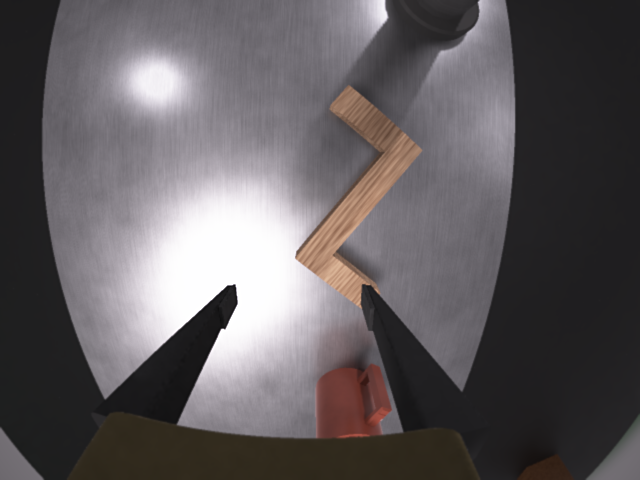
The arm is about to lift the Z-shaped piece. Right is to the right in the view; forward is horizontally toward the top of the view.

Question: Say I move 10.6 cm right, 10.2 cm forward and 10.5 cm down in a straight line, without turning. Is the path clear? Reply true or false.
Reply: false
